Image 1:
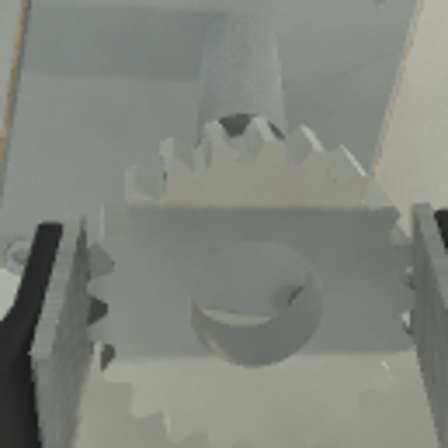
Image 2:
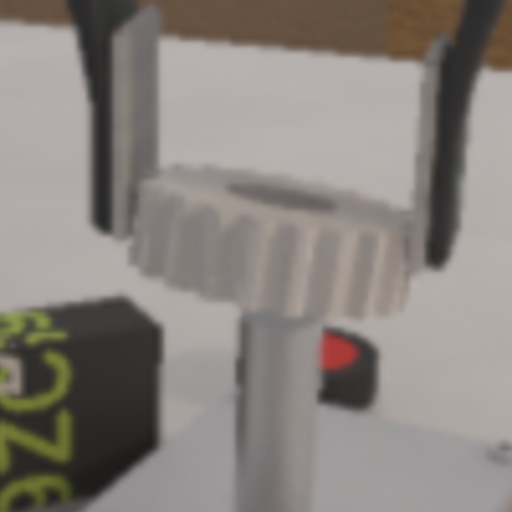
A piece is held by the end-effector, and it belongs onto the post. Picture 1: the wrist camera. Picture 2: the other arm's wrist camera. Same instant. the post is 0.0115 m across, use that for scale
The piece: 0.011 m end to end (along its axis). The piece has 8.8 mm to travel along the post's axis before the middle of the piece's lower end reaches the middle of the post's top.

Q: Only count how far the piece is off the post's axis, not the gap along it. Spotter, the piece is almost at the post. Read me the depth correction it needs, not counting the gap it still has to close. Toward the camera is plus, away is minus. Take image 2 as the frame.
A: -10.4 mm

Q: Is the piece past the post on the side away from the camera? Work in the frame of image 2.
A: No

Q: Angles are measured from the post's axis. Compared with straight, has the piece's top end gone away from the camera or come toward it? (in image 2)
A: Away

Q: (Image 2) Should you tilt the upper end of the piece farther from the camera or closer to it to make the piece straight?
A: closer

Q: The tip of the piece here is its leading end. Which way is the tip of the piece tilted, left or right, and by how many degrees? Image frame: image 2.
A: Left, 7 degrees
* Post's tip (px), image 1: [242, 157]
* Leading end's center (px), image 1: [245, 268]
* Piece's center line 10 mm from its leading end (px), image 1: [255, 300]
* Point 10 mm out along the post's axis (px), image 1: [243, 193]
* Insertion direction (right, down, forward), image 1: [-0.01, -0.38, 0.93]
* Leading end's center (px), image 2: [268, 280]
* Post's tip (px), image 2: [281, 313]
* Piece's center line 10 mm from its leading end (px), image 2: [281, 206]
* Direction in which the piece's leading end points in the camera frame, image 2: [-0.19, 0.95, 0.24]
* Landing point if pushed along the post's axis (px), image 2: [265, 342]
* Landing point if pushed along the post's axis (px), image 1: [244, 232]
